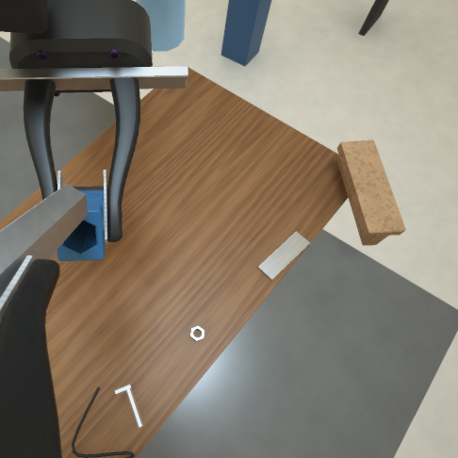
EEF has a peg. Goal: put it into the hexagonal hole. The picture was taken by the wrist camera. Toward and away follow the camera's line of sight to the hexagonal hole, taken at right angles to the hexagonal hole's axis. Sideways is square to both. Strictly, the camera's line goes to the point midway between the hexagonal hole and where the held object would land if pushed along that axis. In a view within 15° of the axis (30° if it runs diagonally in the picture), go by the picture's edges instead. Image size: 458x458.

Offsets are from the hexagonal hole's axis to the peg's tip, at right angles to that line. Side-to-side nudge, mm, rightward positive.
8 mm

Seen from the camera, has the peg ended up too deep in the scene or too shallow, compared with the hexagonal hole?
Too shallow

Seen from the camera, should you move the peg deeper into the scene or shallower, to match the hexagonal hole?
Deeper

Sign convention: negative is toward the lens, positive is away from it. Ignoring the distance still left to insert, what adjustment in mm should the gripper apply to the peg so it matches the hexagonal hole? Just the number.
15

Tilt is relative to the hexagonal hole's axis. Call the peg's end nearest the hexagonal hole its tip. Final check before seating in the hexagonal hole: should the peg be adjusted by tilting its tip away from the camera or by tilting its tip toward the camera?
It should be adjusted by tilting its tip 5° away from the camera.

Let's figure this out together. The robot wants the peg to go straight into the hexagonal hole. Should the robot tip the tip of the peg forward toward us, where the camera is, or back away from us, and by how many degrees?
Back away from us, 5 degrees.

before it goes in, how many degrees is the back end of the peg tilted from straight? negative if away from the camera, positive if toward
-5°

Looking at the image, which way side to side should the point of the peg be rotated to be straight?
Left

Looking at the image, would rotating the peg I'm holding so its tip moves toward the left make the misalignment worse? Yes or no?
No

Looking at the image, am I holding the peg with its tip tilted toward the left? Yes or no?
No
